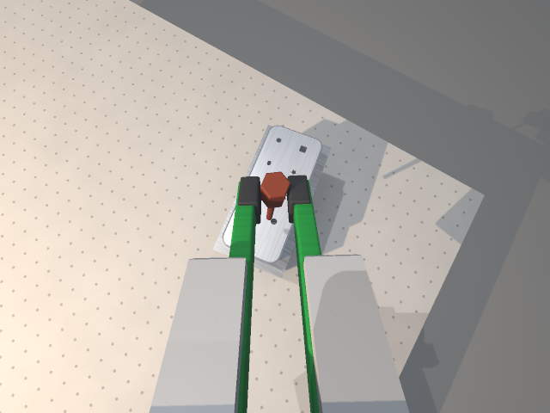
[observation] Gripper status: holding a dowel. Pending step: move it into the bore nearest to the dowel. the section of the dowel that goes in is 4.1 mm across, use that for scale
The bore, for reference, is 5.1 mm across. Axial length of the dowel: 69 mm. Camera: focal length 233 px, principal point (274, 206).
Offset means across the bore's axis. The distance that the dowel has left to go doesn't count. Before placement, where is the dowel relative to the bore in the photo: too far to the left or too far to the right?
It's too far to the left.
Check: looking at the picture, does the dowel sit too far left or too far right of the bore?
Too far left
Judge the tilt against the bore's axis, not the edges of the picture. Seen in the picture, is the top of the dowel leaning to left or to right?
right
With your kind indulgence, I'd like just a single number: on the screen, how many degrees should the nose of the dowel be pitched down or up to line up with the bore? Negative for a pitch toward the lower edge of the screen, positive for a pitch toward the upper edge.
+2°
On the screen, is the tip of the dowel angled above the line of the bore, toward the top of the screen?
No
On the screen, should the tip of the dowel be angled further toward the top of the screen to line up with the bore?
Yes
